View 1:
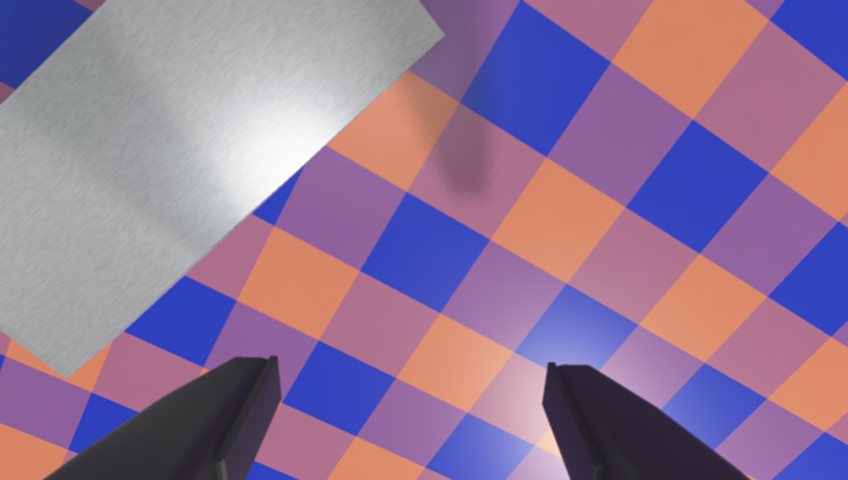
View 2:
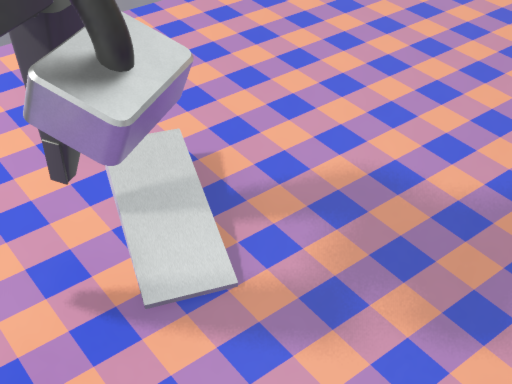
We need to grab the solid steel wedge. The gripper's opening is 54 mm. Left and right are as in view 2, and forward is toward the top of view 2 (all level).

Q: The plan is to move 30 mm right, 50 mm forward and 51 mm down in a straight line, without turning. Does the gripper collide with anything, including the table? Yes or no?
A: Yes
